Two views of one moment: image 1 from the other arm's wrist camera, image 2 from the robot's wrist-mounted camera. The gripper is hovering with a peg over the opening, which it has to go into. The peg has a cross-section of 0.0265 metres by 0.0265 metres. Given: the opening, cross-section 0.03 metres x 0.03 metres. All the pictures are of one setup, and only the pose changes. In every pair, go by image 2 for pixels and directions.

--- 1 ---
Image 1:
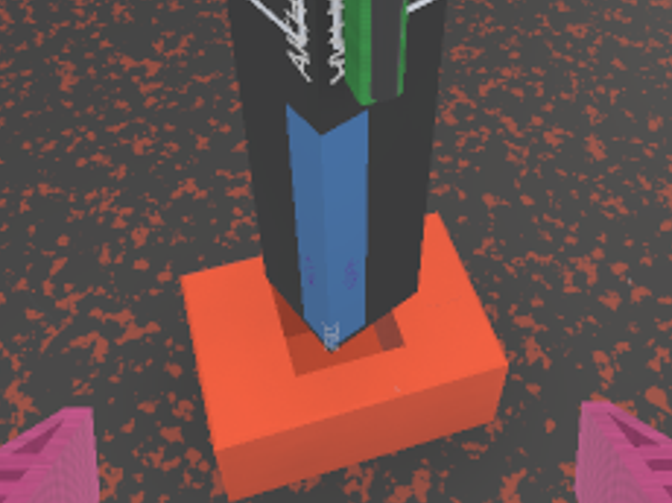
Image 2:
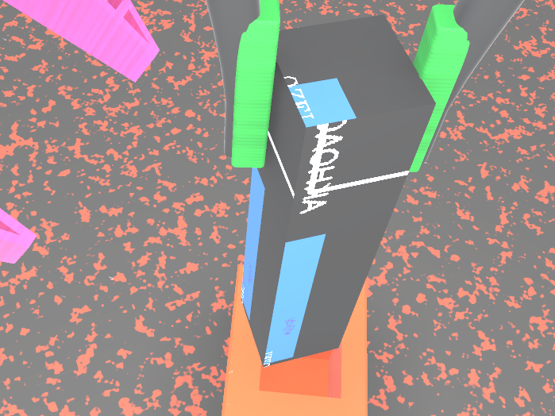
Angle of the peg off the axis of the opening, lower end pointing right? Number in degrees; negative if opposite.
0
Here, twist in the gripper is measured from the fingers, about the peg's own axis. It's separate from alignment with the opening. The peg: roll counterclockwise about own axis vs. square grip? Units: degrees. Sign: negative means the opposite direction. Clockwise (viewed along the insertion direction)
16
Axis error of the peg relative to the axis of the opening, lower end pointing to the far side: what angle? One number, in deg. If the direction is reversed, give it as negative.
0
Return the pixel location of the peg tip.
(288, 323)
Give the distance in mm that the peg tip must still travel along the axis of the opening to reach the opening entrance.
25.5 mm

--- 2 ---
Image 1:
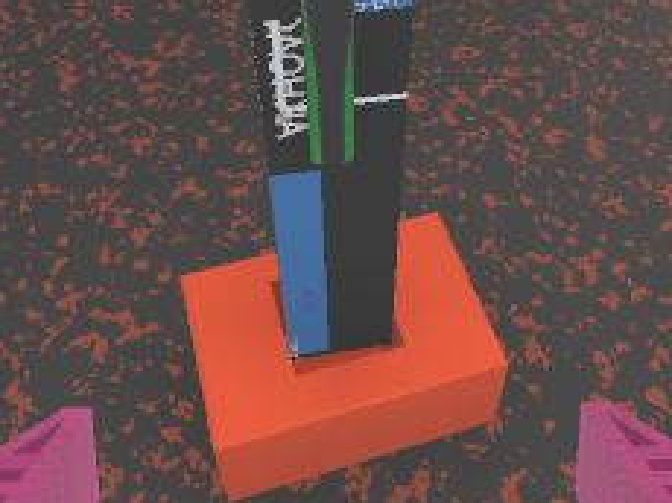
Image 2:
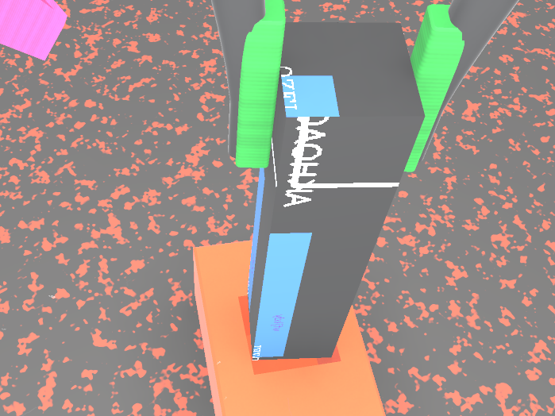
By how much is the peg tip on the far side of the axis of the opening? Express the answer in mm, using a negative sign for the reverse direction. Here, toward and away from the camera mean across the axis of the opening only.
0.4
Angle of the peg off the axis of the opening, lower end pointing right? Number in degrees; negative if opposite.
0
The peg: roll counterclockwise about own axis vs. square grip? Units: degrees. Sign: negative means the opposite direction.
3
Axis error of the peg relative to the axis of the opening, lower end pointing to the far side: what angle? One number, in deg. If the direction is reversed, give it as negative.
0
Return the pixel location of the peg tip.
(288, 323)
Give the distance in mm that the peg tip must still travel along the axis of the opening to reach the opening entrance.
2.9 mm
